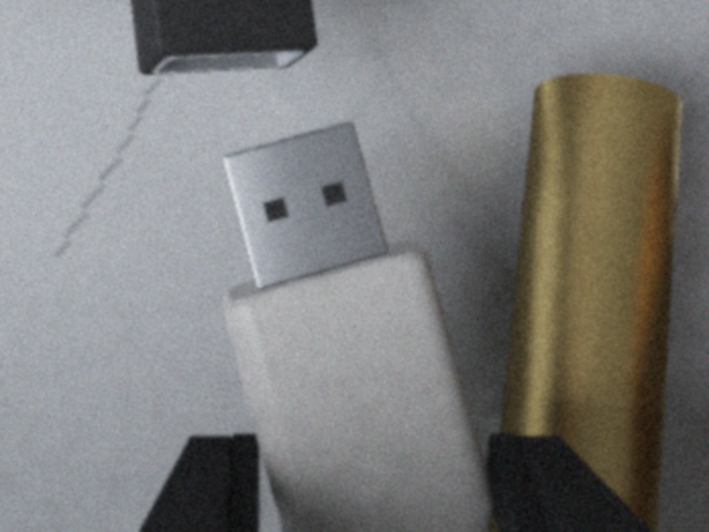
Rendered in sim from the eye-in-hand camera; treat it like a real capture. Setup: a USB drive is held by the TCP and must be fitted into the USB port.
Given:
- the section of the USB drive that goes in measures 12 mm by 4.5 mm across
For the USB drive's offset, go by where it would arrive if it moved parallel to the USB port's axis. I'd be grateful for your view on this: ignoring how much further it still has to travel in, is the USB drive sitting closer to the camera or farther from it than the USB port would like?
closer
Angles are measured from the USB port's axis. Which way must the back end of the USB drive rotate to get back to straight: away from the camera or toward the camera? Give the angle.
Toward the camera, 11°
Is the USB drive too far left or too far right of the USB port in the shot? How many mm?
Right, 4.3 mm
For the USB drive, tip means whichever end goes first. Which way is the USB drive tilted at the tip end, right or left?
Left
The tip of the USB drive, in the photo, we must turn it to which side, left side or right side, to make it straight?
right
